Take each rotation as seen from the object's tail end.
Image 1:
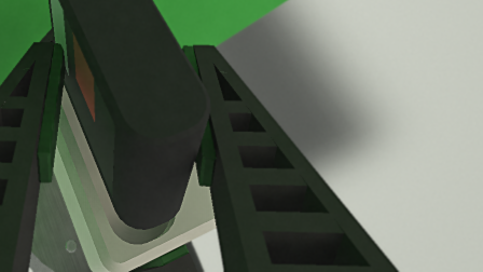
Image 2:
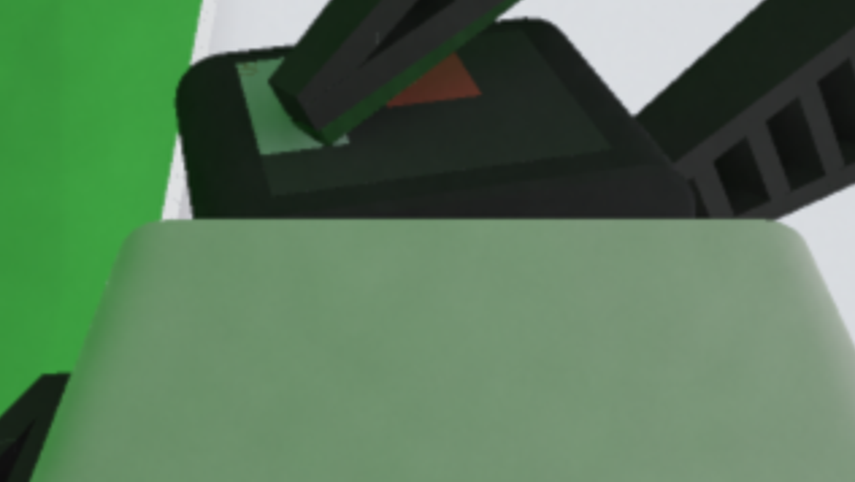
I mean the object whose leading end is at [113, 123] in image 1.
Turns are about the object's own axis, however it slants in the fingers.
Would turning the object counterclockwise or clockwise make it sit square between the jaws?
Clockwise
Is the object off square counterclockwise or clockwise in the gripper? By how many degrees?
Counterclockwise, 23°
